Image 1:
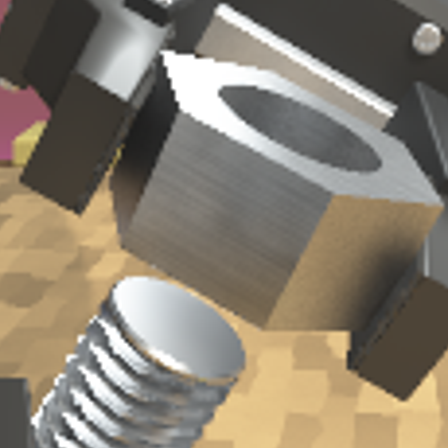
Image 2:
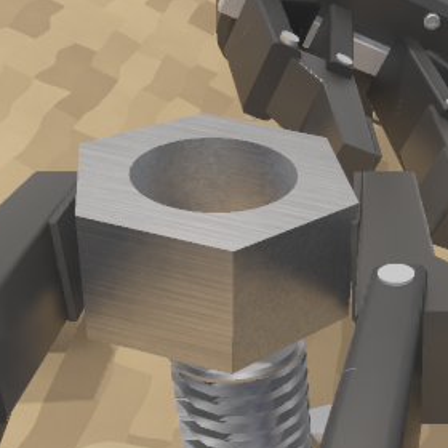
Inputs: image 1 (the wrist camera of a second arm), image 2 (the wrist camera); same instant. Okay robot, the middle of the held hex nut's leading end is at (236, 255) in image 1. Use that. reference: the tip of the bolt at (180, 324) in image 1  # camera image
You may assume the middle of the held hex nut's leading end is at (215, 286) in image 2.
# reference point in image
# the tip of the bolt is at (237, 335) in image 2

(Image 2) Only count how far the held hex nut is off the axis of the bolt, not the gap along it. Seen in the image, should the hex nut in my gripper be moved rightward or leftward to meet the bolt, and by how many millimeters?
Rightward, 3 mm
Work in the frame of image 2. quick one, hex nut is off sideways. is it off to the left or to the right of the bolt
to the left
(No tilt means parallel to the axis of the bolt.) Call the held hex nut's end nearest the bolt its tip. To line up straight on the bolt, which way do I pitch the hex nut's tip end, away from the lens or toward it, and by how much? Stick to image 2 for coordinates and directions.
Toward the lens, 4.0°
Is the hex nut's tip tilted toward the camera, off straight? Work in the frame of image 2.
No.
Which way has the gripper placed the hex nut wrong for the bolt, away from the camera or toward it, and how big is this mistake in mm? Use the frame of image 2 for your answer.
Toward the camera, 3 mm.
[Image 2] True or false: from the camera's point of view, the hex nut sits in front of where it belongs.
True
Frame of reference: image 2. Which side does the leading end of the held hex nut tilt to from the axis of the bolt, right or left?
Left
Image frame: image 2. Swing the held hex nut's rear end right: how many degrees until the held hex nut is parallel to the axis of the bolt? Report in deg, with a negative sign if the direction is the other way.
-4.9
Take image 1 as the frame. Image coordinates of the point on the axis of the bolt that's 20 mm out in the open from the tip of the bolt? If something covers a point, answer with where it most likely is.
(250, 213)
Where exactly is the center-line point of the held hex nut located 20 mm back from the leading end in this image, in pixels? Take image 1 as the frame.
(298, 129)
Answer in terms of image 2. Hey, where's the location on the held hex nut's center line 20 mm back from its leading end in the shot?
(215, 174)
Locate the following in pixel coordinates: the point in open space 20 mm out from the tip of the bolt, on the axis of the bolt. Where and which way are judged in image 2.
(227, 231)
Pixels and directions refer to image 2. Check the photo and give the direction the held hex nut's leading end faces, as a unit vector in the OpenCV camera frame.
[-0.10, 0.85, 0.51]
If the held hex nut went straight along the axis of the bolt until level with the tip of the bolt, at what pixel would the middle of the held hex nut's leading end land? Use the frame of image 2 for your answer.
(222, 348)
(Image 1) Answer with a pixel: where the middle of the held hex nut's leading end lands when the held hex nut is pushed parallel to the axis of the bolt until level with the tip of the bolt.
(195, 319)
